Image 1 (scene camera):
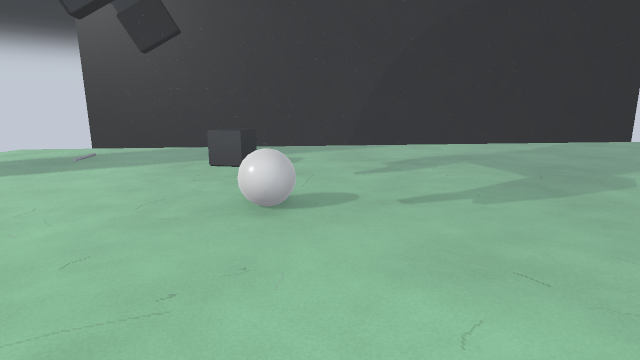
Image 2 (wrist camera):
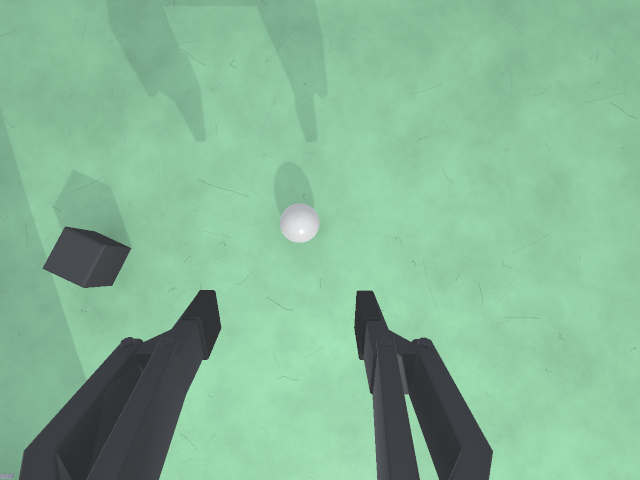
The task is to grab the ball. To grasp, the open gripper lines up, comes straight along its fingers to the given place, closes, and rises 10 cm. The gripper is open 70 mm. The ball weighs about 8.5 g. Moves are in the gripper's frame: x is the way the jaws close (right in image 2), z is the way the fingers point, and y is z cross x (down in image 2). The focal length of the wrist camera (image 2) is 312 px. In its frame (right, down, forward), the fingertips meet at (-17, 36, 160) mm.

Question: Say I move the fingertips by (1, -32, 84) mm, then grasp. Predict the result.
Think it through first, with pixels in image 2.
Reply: Open fingertips: (248, 200) and (345, 200)
Their height above the table: 31 mm
Way in: clear.
The fingers overlap it by 5 mm from their tips.
They meet a corner or a slope.
That's too steep for friction to hold.
Answer: It slips out of the fingers as they lift.

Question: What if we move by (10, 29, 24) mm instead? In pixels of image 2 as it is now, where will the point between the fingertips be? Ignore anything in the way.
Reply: (308, 324)

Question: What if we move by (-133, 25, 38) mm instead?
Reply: (90, 304)
